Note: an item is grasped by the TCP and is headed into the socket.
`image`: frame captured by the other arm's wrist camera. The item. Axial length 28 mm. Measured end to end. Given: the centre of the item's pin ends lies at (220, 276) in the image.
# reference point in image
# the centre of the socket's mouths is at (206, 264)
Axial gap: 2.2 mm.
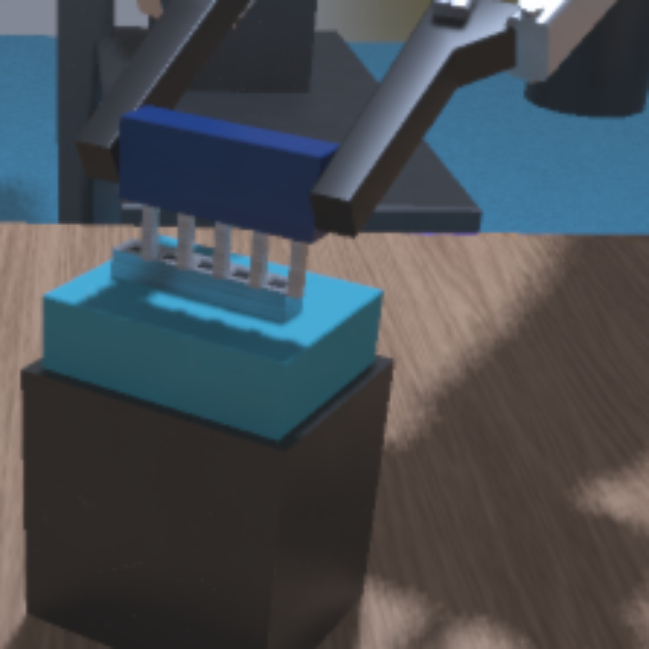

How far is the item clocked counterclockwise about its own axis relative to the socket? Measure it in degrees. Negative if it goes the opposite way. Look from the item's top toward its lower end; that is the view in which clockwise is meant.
0
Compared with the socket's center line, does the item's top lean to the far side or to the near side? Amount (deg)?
0 degrees
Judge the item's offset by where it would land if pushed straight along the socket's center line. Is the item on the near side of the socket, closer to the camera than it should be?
Yes
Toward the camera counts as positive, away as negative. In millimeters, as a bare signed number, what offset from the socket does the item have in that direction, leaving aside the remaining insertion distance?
12
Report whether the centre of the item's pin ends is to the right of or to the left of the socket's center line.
Right
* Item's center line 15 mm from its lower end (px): (225, 199)
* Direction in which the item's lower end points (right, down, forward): [-0.04, 0.84, 0.53]
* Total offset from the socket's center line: 12 mm
